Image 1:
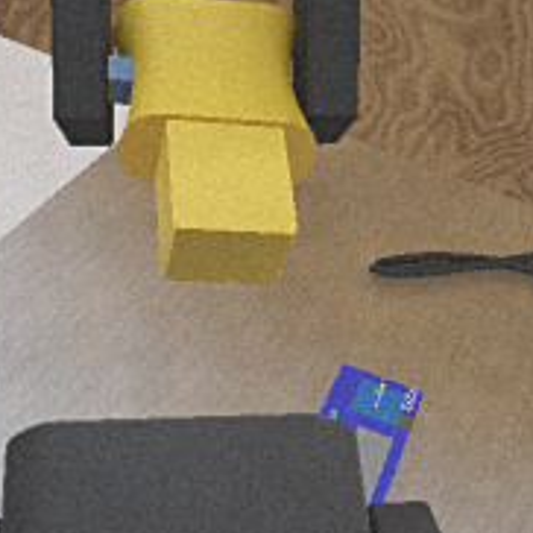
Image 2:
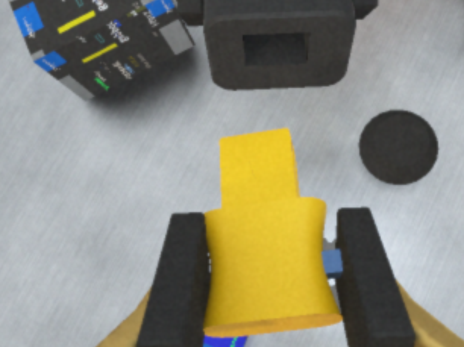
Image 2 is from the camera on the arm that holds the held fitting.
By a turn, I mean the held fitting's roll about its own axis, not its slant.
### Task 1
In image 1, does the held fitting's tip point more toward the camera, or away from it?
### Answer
toward
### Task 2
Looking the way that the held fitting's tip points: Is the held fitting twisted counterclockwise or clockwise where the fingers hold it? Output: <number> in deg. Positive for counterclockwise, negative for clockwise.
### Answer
9.0
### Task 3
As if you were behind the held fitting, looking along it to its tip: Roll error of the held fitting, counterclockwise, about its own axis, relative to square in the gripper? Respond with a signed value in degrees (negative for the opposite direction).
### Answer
9.0
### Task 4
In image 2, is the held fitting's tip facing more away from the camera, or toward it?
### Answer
away
